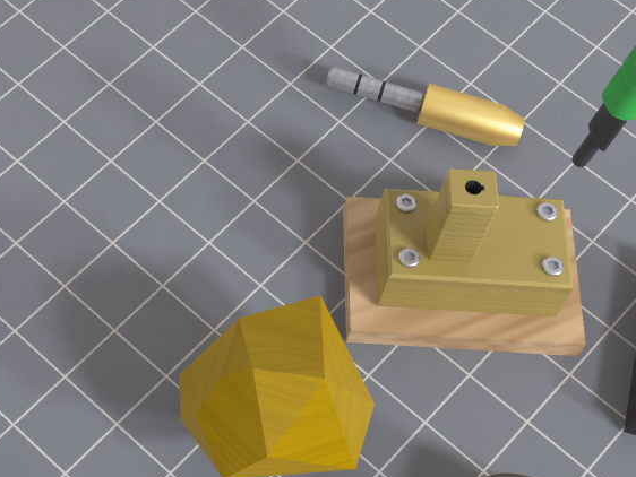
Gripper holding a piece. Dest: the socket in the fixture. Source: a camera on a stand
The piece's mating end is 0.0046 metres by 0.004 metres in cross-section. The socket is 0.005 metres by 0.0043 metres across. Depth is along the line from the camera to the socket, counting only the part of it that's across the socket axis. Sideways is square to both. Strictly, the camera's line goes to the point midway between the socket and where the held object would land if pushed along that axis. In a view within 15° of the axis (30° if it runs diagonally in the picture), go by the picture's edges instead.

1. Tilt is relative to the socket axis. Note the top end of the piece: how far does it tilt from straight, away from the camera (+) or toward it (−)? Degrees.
3.1°
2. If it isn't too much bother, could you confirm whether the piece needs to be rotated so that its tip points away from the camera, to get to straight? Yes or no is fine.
Yes
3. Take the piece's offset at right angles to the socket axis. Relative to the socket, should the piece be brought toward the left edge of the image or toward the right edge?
It should be brought toward the left edge.
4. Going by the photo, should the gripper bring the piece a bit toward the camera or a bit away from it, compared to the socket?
A bit toward the camera, 12.4 mm.
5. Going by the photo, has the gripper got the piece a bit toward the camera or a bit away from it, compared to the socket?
A bit away from the camera, 12.4 mm.
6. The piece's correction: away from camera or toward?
Toward the camera.
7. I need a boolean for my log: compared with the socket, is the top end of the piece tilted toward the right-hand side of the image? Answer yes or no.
yes
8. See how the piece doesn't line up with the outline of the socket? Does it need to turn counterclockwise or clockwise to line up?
clockwise
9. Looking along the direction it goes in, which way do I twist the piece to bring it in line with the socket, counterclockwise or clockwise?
Twist it 15.4° clockwise.
